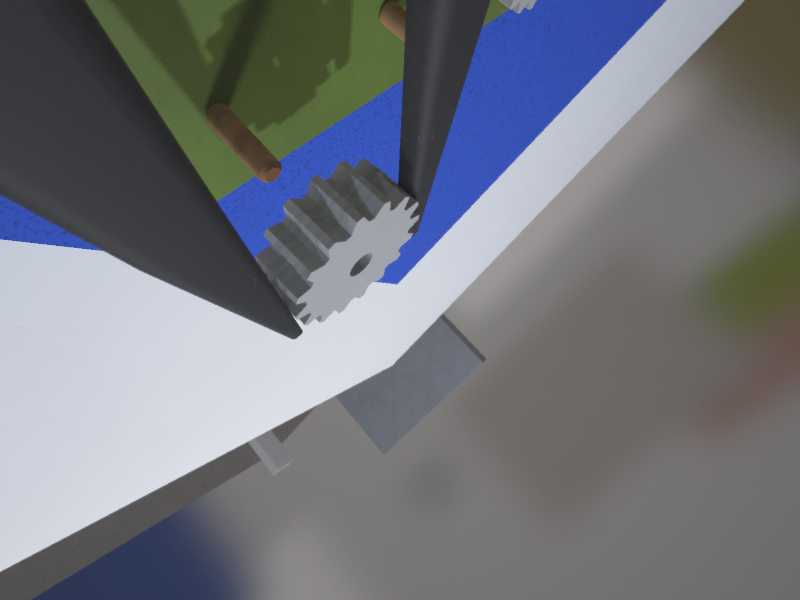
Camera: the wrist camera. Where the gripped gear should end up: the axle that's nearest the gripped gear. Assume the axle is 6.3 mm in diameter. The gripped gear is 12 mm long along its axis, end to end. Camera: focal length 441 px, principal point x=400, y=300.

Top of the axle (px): x=273, y=174
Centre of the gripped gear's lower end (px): x=322, y=227
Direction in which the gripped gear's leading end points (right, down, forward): [-0.70, -0.68, 0.22]
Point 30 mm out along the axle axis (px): x=356, y=264
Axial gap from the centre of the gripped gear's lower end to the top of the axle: 19 mm
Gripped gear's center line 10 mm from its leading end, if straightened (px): x=351, y=259
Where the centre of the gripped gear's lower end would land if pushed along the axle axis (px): x=271, y=172

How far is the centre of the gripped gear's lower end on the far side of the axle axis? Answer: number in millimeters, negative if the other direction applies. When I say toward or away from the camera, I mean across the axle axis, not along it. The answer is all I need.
-1

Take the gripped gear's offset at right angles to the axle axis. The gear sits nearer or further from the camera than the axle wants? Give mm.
Nearer, 1 mm.
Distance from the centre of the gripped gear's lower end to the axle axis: 1 mm
